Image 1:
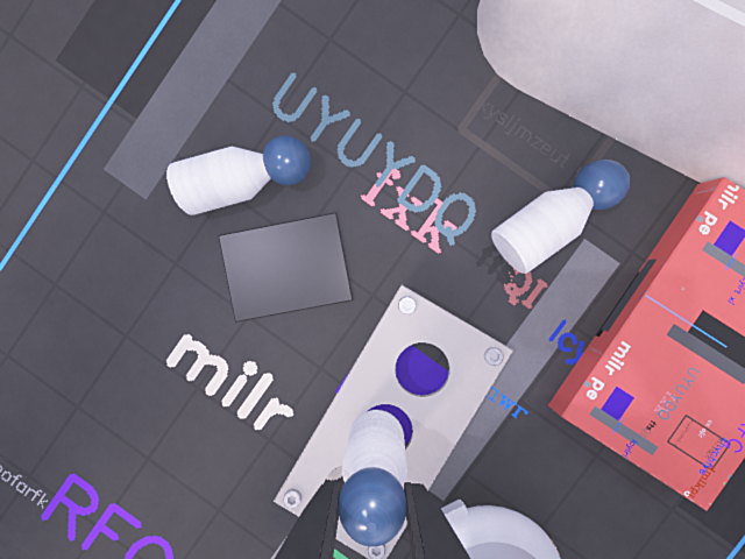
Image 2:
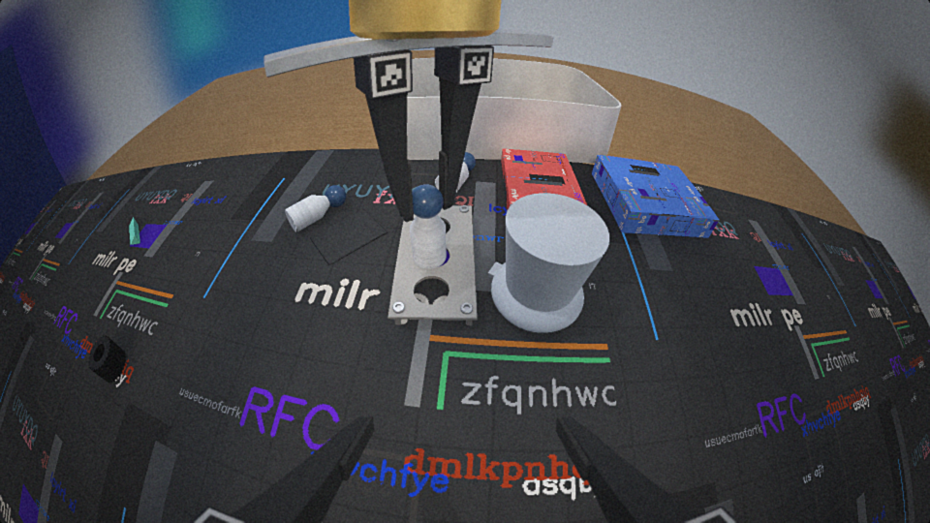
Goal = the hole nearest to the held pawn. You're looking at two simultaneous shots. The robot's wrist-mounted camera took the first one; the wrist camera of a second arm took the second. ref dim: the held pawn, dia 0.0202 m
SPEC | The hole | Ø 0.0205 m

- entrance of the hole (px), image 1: (385, 431)
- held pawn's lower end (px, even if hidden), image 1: (376, 436)
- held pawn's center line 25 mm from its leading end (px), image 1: (374, 471)
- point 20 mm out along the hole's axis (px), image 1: (385, 456)
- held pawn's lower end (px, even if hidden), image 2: (429, 256)
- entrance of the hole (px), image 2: (433, 255)
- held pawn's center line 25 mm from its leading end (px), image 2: (427, 226)
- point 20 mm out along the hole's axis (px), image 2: (432, 231)
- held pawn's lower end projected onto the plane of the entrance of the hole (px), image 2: (429, 258)
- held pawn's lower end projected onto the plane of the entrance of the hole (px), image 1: (376, 434)

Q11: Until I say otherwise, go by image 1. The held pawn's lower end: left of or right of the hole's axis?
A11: left

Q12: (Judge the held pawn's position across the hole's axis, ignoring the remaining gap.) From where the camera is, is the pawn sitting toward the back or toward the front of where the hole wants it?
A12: back

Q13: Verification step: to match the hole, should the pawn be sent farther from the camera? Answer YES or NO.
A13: NO
